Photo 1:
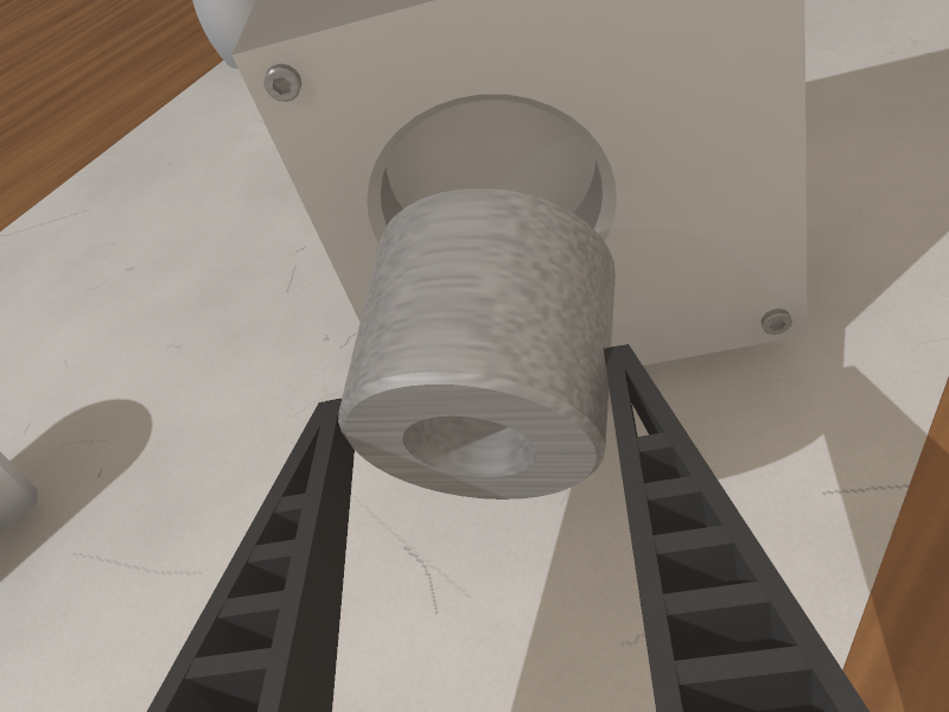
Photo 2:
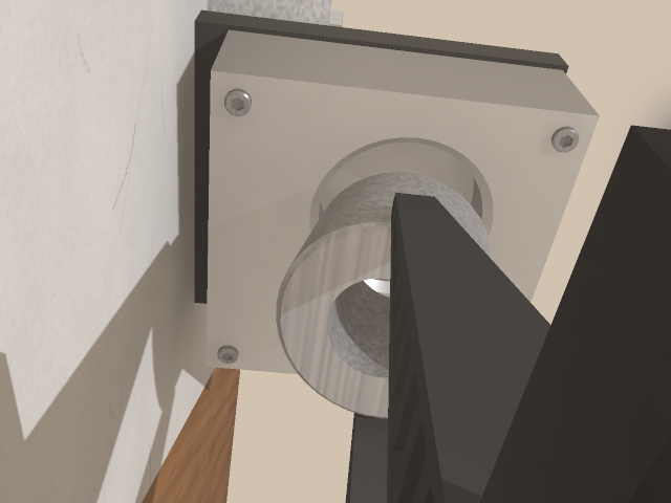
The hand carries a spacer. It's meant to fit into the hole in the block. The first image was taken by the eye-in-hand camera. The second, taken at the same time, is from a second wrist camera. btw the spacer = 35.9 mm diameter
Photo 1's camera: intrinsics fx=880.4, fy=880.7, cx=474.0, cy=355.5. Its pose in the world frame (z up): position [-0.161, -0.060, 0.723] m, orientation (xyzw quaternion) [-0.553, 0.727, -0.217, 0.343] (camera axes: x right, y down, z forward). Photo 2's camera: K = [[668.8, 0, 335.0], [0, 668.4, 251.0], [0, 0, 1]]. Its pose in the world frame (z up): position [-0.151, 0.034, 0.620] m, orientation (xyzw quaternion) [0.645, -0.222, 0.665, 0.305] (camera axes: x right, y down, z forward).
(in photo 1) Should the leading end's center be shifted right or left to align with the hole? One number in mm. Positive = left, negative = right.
0.3

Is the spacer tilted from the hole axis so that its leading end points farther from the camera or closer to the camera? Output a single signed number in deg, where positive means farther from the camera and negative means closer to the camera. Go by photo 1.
-14

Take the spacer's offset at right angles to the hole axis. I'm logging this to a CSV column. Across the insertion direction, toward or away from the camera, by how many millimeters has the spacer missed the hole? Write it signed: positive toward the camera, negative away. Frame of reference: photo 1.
-1.4

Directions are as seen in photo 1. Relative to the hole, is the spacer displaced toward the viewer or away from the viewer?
Away from the viewer
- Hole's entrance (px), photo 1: (491, 208)
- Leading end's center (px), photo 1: (495, 270)
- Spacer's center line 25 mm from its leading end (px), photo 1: (474, 415)
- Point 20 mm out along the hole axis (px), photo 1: (493, 287)
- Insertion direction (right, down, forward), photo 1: [0.00, -0.69, 0.72]
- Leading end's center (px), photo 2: (399, 258)
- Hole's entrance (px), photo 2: (401, 221)
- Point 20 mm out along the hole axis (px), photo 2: (409, 276)
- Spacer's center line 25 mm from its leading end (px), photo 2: (385, 315)
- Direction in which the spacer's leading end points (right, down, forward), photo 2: [0.18, -0.37, 0.91]
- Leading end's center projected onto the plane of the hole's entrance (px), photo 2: (394, 221)
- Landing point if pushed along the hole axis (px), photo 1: (493, 216)

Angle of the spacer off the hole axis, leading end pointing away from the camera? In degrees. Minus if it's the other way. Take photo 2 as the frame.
14

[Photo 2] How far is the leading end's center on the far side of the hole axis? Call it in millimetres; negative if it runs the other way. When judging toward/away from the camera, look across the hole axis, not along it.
-0.4

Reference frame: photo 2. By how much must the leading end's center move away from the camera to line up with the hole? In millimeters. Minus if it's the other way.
0.4

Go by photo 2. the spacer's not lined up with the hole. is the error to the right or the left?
to the left

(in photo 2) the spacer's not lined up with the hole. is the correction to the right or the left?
to the right
